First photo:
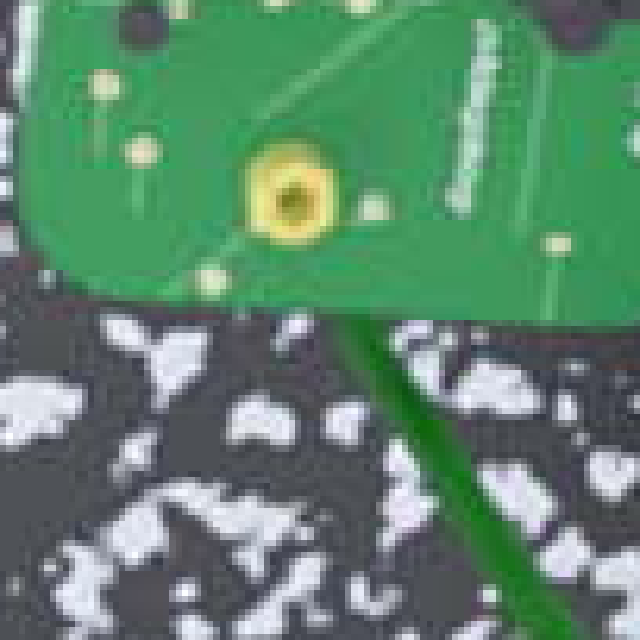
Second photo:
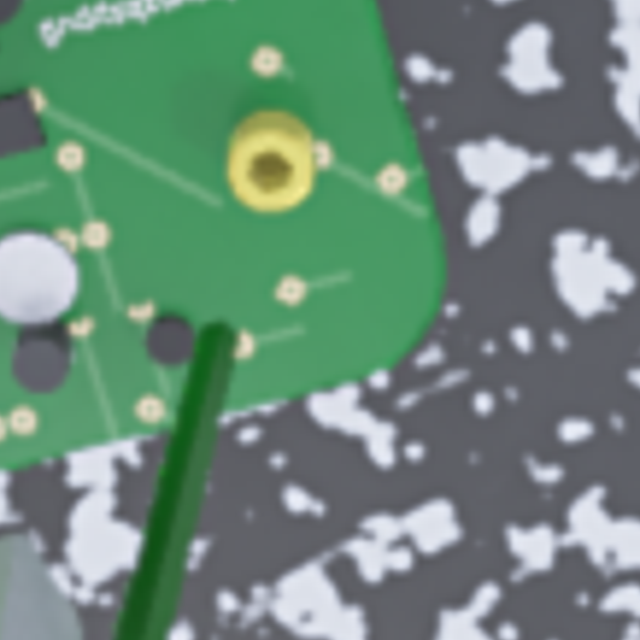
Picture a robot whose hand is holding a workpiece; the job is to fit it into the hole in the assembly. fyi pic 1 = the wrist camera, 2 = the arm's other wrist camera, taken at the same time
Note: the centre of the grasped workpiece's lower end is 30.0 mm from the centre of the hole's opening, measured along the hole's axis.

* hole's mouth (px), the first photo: (295, 205)
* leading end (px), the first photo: (356, 329)
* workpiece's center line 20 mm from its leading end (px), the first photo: (442, 462)
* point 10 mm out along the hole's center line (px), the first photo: (313, 256)
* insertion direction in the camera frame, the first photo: [-0.24, -0.26, 0.94]
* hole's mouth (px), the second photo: (270, 171)
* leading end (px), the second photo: (218, 340)
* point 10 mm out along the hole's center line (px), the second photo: (267, 218)
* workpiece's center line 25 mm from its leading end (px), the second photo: (185, 465)
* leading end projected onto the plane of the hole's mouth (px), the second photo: (232, 184)
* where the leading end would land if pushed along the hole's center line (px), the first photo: (298, 167)

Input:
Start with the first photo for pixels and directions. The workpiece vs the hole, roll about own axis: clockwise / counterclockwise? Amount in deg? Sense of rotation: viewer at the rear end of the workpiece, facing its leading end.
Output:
Unclear from this view: probably between 16 deg clockwise and 19 deg counterclockwise. I'd look again from closer, or from another side.

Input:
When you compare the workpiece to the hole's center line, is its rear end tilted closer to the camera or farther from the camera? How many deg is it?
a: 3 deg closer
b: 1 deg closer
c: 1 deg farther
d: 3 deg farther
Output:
d

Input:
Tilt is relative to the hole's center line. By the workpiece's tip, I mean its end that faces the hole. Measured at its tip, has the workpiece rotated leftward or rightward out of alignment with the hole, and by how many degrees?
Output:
Leftward, 6°

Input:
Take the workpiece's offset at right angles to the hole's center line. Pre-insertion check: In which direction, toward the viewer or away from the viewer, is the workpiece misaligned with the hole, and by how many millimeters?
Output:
Toward the viewer, 2.8 mm
